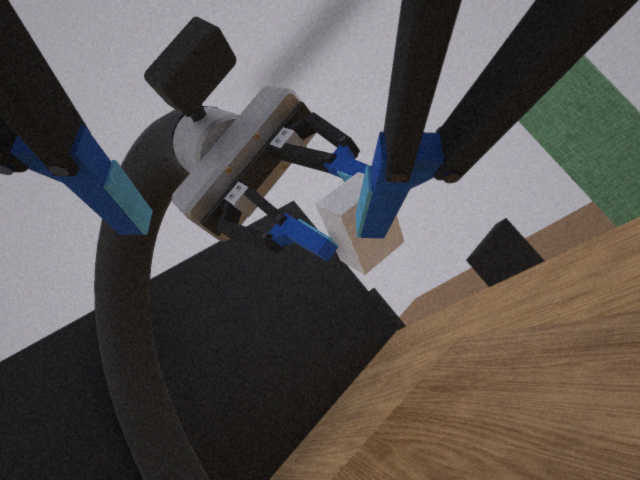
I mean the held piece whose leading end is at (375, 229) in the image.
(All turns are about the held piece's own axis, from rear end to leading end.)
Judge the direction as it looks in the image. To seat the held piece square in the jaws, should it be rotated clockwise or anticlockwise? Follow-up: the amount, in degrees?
18.3° anticlockwise

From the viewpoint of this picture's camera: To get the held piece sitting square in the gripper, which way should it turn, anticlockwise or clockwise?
anticlockwise
